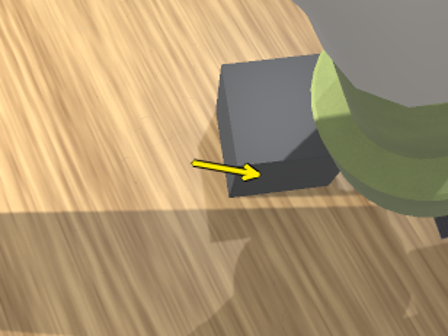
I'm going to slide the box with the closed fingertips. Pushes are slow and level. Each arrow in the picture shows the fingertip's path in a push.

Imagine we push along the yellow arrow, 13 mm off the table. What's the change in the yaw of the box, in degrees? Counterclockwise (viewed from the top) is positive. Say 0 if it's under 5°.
17

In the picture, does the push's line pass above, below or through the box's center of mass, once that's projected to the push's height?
Below it

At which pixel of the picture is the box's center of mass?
(278, 128)

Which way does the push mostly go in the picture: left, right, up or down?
right

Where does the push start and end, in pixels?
From (194, 163) to (256, 174)
